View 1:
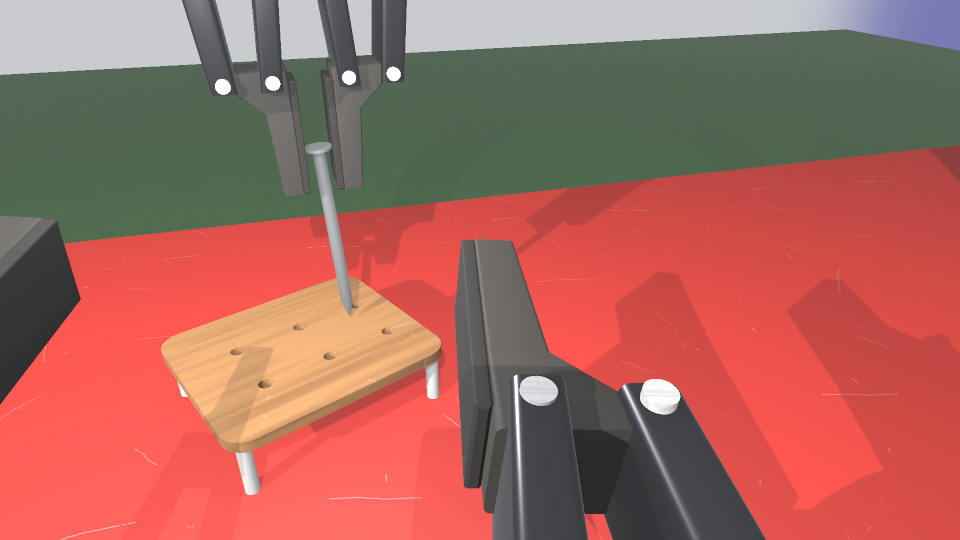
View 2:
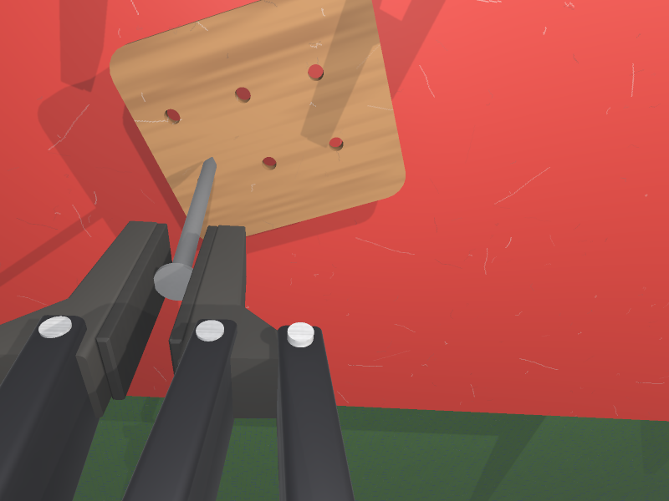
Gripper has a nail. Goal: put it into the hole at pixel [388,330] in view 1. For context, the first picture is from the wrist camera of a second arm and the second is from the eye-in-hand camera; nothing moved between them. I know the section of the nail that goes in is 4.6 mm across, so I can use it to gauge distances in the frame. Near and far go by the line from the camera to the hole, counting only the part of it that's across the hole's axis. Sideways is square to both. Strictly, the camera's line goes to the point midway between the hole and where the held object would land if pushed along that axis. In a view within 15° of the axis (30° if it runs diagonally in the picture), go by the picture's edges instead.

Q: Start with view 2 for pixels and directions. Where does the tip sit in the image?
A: (212, 157)

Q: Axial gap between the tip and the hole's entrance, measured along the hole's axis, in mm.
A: 2.6 mm

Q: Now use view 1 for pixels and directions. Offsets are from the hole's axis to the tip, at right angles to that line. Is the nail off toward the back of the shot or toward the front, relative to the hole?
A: Toward the back

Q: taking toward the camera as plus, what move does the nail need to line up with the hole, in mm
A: +11.2 mm

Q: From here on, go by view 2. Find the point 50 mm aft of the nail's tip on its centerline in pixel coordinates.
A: (191, 232)

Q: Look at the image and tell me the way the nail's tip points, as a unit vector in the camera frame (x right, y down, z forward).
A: [-0.12, -0.57, 0.82]

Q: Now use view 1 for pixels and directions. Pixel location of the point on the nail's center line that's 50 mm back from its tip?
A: (328, 202)

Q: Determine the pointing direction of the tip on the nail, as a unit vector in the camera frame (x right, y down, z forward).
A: [0.06, 0.87, 0.48]

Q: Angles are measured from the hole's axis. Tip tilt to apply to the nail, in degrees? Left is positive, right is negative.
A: +3°

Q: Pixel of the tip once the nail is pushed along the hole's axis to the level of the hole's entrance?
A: (350, 320)

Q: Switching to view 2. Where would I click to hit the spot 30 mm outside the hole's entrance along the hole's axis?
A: (146, 149)

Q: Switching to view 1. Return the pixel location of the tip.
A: (349, 315)

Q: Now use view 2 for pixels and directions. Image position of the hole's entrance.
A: (172, 116)

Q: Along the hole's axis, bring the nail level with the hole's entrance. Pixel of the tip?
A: (213, 155)

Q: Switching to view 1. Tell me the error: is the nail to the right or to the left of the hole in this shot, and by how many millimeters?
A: To the left, 14.6 millimeters

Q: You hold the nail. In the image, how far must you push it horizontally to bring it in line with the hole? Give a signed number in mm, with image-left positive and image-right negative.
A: -14.6 mm
